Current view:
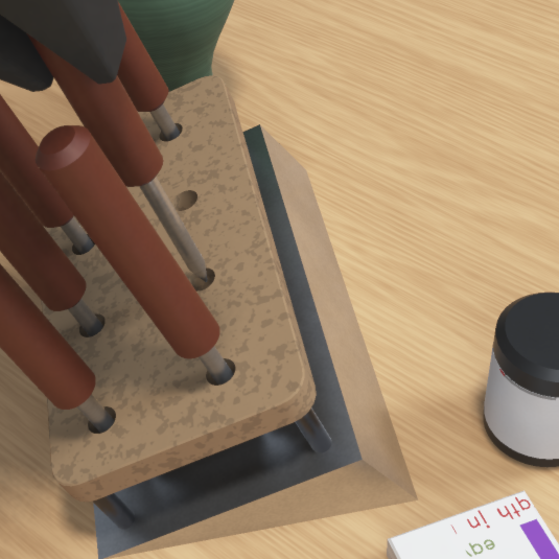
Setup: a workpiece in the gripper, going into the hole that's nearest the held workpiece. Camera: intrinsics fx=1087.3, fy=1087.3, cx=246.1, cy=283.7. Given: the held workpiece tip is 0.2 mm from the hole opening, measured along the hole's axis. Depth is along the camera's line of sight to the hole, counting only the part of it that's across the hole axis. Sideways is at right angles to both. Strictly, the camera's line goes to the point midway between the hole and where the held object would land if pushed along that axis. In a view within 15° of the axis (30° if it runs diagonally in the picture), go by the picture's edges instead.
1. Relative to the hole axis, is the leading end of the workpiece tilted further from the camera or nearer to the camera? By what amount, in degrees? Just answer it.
2 degrees further
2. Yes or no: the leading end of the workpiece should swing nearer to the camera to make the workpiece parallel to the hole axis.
Yes
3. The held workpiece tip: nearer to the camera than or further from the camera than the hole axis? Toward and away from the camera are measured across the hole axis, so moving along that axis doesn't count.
Nearer
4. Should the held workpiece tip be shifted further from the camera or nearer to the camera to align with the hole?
Further
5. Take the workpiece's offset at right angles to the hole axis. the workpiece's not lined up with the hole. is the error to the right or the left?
to the right
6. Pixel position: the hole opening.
x=201, y=279
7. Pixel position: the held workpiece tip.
x=206, y=281
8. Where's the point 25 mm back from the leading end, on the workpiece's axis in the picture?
x=167, y=214
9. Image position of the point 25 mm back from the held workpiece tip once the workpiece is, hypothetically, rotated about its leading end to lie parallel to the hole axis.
x=162, y=214
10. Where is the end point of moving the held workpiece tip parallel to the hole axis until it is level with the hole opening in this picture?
x=206, y=281
